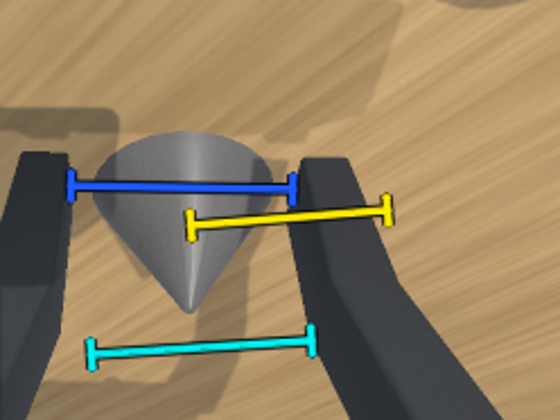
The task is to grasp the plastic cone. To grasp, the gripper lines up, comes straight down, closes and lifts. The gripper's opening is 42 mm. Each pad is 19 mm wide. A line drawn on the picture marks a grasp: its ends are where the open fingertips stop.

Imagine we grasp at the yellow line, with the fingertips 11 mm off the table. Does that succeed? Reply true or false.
false
